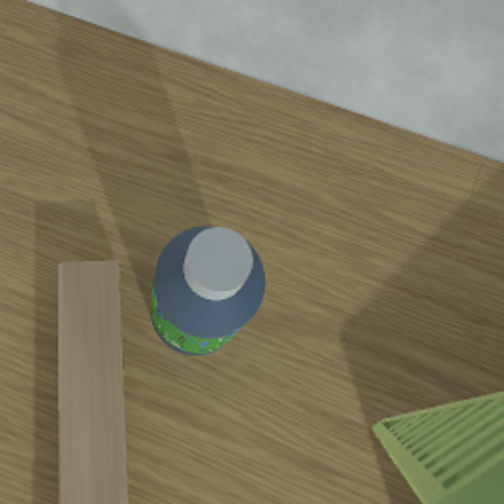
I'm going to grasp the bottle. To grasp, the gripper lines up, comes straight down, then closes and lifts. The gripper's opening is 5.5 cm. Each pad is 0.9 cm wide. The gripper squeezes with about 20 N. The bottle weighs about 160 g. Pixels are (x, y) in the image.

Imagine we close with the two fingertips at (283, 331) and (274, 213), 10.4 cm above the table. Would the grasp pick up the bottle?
No.
